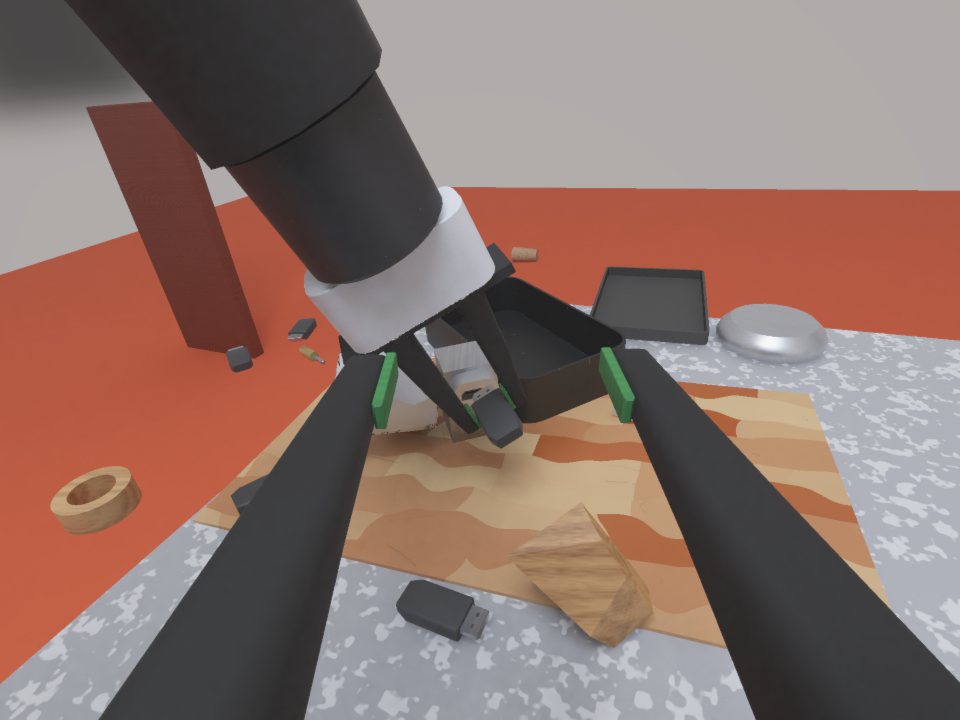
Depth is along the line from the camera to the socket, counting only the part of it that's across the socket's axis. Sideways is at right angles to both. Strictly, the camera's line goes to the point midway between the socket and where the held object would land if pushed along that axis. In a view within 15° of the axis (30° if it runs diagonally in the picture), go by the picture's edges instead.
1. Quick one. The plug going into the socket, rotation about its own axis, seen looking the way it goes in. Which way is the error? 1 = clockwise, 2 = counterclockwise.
2
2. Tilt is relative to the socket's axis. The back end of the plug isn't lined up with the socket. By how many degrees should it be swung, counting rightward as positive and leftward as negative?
-2.2°
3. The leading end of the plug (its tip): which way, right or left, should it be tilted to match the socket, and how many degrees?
Right, 2.2°
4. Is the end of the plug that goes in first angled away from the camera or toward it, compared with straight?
toward
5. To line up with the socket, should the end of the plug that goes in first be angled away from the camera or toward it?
away
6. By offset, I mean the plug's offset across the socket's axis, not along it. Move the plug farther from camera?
Yes
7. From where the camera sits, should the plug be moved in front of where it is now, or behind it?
behind
